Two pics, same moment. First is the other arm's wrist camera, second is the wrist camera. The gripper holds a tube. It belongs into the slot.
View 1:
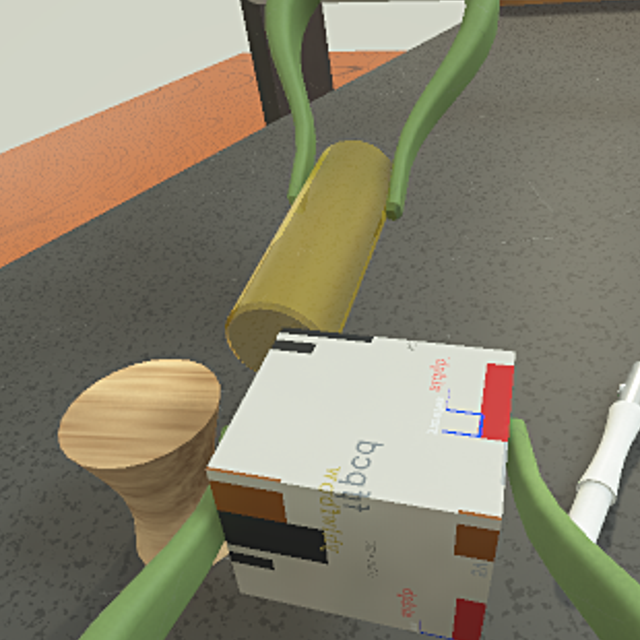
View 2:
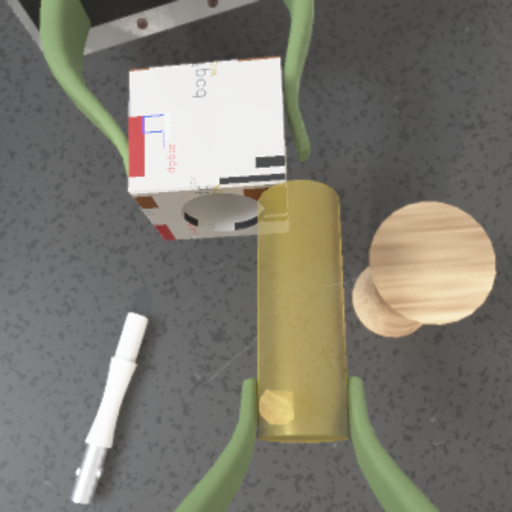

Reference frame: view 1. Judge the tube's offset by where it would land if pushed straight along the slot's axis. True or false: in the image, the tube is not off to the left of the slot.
False
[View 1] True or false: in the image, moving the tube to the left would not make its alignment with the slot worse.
False
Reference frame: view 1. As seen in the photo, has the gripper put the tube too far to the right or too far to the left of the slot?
It has put it too far to the left.
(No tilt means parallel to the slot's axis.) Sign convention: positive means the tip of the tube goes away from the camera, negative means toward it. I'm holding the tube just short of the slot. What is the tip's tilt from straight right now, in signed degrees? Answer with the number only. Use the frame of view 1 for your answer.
7
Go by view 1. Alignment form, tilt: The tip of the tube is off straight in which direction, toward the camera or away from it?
The tip is off straight by 7° away from the camera.
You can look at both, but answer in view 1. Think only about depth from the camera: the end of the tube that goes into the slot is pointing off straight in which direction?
Away from the camera
